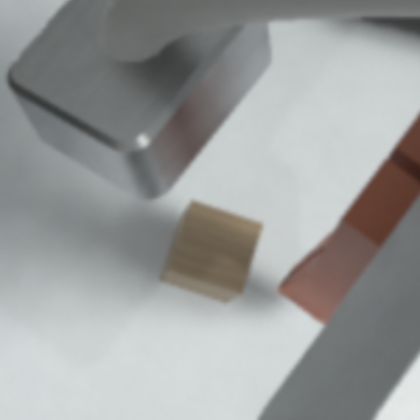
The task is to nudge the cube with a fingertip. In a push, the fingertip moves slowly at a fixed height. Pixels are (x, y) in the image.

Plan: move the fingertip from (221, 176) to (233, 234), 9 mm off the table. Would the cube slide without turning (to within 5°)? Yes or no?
No
